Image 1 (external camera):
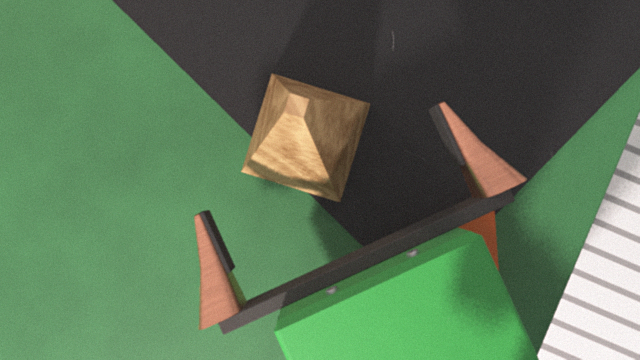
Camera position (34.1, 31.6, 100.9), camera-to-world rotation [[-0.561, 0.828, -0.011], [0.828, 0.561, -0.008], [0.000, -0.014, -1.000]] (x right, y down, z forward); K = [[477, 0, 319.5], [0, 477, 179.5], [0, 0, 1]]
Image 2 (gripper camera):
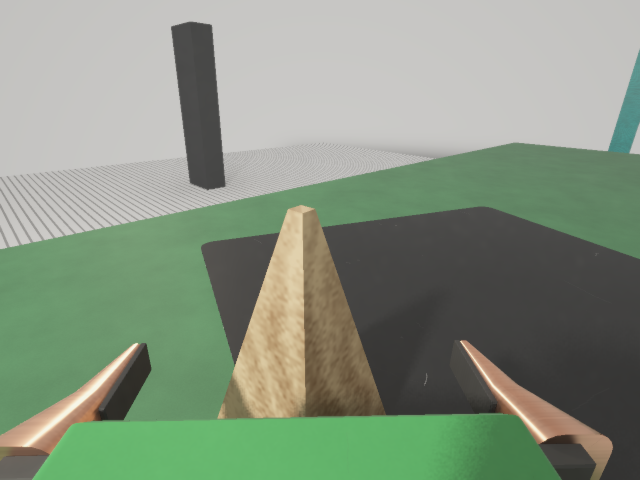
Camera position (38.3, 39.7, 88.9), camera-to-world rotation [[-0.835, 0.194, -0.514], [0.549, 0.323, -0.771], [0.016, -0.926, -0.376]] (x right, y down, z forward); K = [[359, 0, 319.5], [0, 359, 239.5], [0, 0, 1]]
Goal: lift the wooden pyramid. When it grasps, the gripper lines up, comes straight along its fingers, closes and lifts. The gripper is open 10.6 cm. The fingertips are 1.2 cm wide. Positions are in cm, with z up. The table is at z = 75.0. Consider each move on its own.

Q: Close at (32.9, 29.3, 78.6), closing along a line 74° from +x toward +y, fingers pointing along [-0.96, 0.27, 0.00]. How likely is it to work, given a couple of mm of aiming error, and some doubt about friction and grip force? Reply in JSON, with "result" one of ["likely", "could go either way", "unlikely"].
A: {"result": "could go either way"}

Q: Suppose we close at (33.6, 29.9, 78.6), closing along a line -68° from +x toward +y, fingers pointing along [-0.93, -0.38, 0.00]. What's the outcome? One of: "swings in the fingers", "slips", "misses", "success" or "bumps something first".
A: success

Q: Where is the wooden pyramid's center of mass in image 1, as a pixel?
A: (304, 131)
